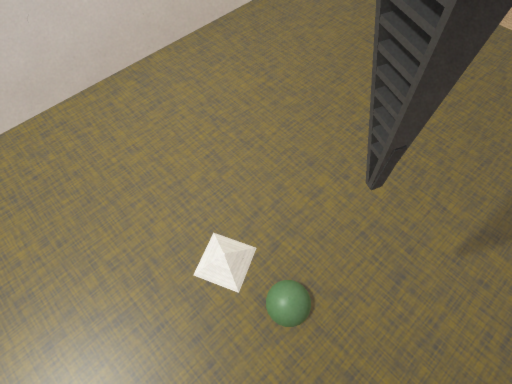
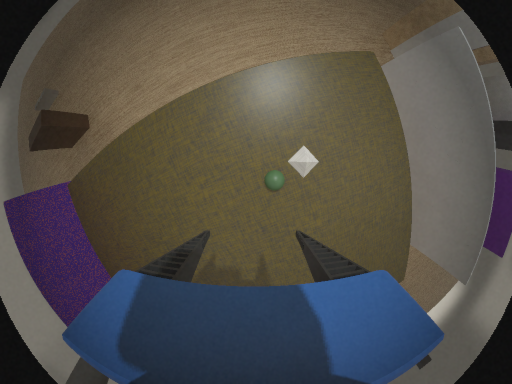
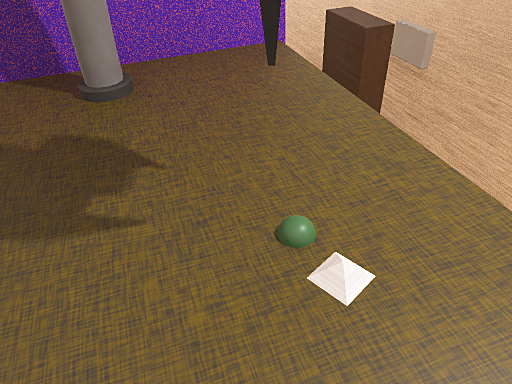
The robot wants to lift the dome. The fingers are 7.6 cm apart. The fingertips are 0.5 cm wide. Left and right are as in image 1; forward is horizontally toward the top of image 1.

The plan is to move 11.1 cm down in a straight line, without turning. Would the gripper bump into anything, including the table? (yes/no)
no
